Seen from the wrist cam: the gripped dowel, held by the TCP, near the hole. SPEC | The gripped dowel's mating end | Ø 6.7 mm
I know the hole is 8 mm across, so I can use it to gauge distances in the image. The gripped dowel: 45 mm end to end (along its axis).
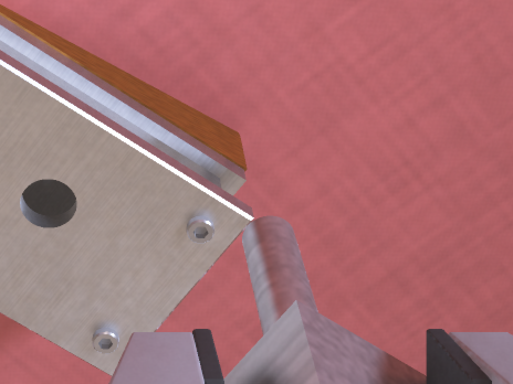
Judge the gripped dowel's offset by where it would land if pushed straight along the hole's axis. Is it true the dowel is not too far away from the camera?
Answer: Yes

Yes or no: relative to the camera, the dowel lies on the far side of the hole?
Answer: No

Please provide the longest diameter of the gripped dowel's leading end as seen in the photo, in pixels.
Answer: 53 px

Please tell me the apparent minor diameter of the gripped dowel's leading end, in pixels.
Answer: 43 px

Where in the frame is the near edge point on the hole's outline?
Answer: (46, 179)

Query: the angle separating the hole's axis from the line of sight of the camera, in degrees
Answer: 32.0 deg

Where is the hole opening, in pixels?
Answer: (48, 203)

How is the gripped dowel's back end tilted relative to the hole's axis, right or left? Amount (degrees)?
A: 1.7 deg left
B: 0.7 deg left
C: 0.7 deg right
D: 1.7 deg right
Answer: D

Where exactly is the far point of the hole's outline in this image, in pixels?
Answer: (50, 228)

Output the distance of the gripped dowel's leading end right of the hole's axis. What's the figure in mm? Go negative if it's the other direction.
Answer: 29

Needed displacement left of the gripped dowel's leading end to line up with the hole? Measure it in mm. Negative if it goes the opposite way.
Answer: 29

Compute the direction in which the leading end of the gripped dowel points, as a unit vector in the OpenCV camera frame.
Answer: [-0.03, -0.38, 0.92]

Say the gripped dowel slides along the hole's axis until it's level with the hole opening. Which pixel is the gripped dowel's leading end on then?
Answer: (254, 176)

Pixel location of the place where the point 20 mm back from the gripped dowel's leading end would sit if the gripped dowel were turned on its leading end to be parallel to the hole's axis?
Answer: (290, 340)

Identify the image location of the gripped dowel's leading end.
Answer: (268, 238)

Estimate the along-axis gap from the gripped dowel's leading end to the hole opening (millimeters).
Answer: 15 mm
